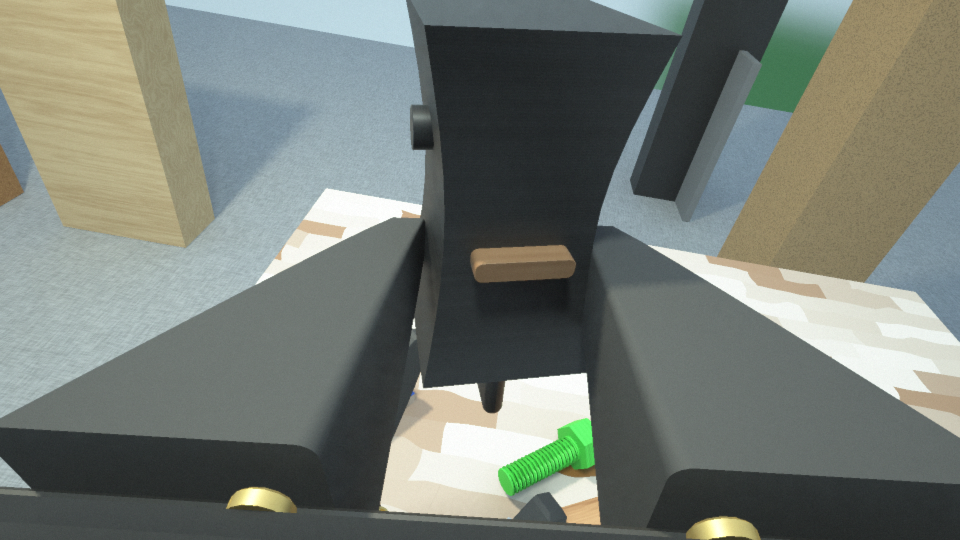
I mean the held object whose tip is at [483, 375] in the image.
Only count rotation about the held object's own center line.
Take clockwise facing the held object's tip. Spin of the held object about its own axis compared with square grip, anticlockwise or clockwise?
clockwise
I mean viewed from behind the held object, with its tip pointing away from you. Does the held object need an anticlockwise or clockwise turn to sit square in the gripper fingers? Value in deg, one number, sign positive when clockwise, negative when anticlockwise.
14
